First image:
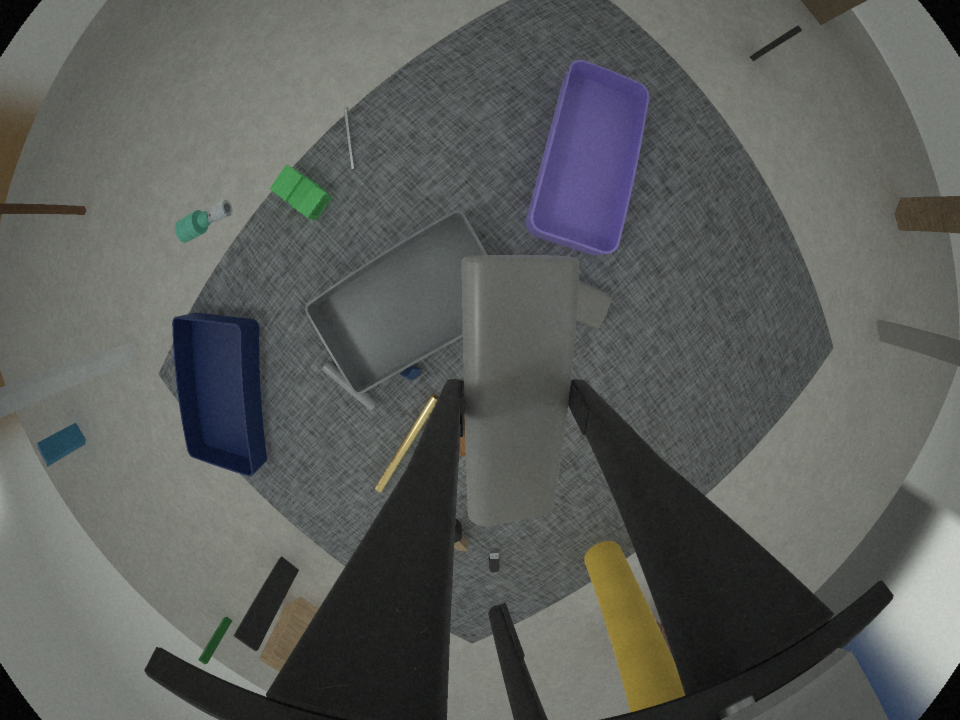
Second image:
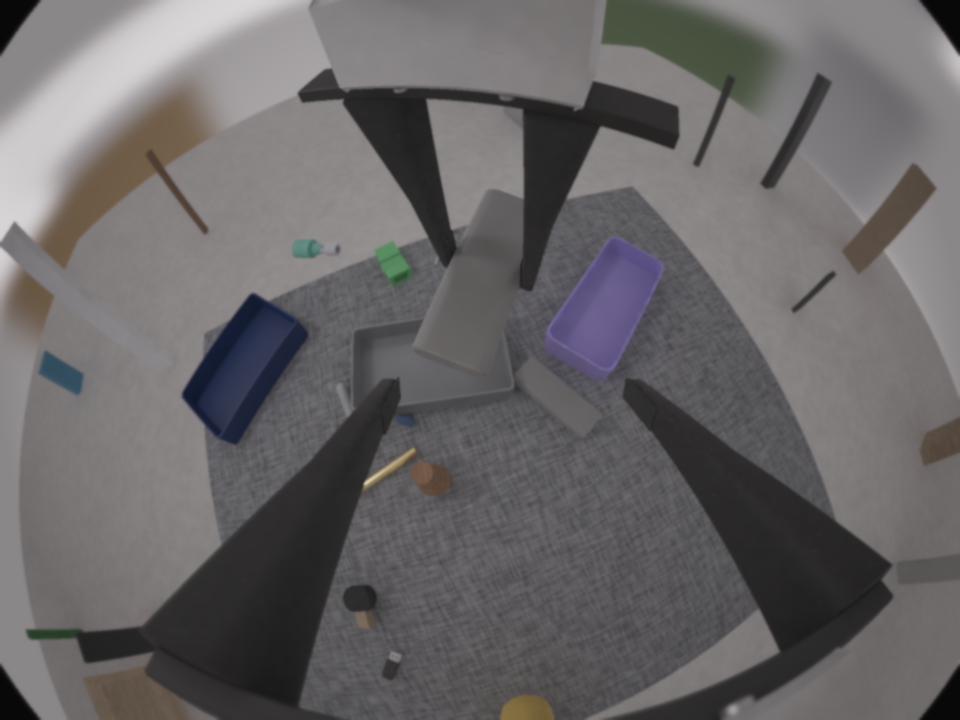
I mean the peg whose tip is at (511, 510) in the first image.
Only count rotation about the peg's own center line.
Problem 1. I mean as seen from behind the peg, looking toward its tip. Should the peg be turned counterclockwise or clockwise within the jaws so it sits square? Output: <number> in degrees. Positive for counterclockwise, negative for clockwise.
-12
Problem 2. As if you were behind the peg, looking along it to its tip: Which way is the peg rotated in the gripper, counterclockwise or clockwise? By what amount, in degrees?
Counterclockwise, 12°
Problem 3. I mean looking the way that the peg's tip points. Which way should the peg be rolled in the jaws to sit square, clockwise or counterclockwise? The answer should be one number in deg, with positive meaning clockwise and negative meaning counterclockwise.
+12
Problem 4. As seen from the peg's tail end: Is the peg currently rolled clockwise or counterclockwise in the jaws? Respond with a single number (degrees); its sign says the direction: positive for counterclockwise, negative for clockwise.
+12
